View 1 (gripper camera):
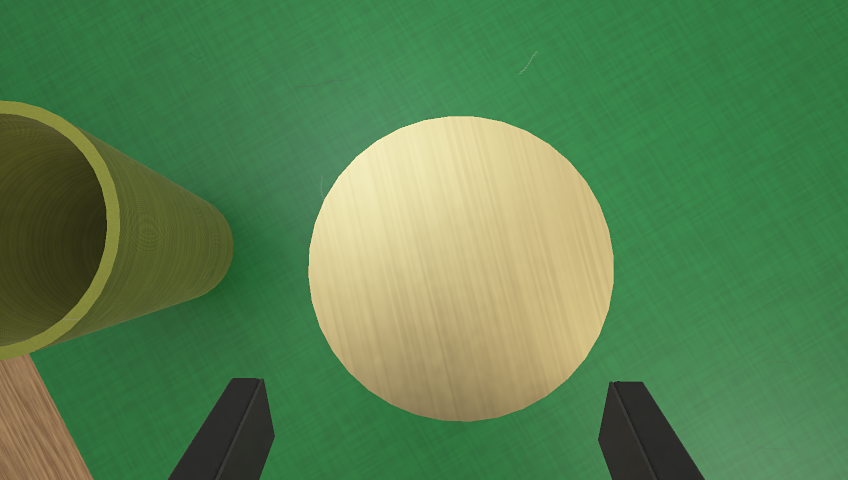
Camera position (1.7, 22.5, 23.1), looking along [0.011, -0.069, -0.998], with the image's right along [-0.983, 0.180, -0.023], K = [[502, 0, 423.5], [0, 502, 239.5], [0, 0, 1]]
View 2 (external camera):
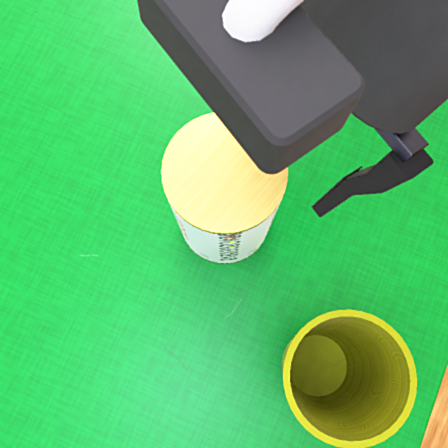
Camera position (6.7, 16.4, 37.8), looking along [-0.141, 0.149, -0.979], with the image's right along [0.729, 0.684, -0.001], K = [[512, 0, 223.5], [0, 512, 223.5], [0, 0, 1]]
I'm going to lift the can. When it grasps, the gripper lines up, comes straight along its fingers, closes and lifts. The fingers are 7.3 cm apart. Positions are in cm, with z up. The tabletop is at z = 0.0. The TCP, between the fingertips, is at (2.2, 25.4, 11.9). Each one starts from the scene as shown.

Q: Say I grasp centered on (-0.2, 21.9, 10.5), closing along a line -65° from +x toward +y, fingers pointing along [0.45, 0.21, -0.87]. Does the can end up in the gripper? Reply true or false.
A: true

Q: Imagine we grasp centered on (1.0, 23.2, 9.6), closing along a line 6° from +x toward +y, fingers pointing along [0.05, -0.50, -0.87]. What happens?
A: It's held firmly, and lifts cleanly.

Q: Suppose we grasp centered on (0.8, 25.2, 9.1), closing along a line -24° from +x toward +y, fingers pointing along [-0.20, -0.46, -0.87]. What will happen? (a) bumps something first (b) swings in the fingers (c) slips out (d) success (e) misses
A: a

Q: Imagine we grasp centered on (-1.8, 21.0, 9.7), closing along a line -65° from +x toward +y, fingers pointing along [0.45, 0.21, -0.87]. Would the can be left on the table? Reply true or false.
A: true
